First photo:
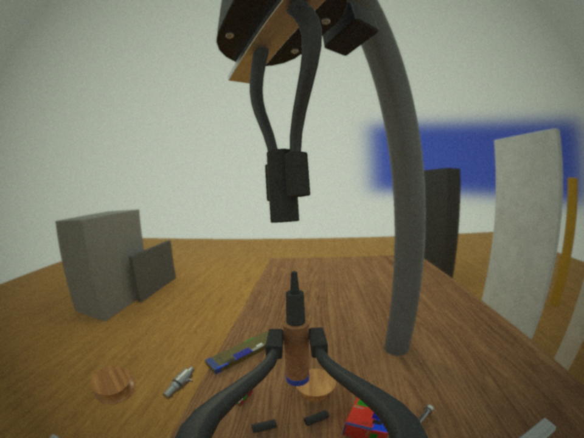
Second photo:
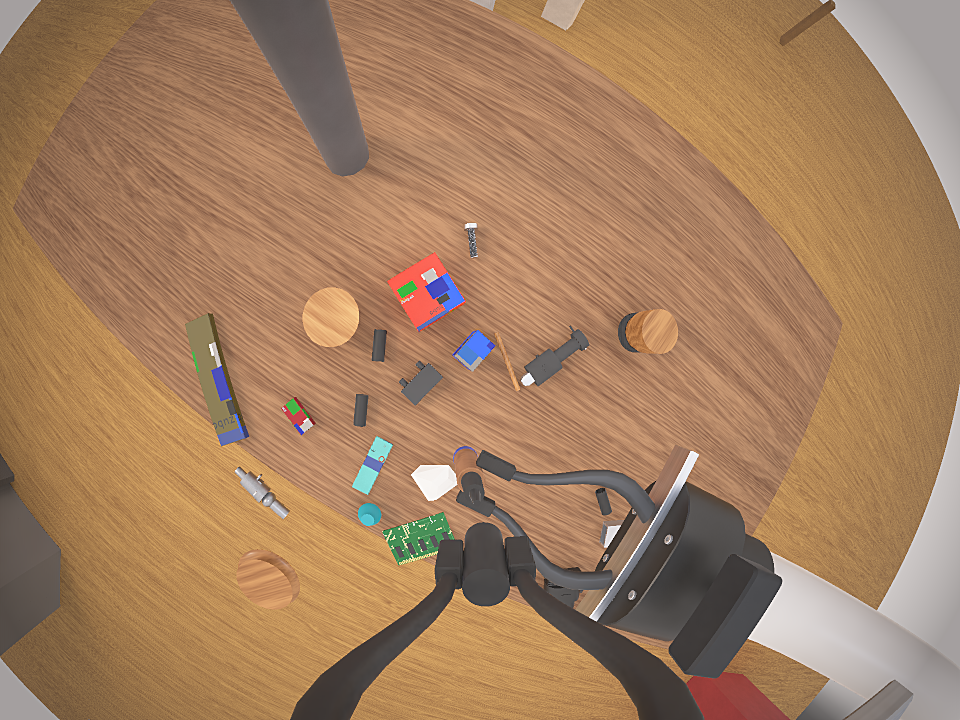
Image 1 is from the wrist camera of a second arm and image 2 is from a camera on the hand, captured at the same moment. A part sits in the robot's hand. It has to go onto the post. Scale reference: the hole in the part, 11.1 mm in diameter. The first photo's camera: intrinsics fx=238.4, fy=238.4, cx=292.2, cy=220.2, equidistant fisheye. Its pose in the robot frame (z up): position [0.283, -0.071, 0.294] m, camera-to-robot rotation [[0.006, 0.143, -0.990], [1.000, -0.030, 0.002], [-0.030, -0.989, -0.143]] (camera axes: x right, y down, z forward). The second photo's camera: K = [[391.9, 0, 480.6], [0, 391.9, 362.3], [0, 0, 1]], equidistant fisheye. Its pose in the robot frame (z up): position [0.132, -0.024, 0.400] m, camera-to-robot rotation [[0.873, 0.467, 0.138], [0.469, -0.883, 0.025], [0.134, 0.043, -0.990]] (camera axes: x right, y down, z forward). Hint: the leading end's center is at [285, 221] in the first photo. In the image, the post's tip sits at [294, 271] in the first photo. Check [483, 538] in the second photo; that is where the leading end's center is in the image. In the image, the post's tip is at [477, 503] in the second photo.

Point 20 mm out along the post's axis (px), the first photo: [292, 229]
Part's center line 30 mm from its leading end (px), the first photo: [280, 155]
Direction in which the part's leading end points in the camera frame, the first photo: [0.06, 1.00, 0.03]
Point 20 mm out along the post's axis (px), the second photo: [482, 524]
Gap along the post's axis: 24.0 mm
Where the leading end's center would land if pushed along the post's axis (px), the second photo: [476, 511]
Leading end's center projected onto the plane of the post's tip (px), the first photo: [287, 273]

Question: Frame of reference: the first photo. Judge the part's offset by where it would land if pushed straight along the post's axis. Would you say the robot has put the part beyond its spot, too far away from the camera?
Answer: No

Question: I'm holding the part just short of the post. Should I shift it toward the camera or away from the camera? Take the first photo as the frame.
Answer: I should shift it away from the camera.

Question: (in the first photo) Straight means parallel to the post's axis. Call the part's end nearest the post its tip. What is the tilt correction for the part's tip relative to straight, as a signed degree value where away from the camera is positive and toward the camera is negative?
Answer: +5°

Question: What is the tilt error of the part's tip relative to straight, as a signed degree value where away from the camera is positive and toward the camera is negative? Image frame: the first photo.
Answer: -5°

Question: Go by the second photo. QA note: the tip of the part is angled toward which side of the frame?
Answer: Right

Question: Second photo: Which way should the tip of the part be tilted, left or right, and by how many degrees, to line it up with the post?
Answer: Left, 5 degrees

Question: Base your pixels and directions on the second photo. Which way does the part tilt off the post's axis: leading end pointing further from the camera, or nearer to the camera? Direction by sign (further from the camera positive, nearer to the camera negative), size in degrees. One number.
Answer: 2
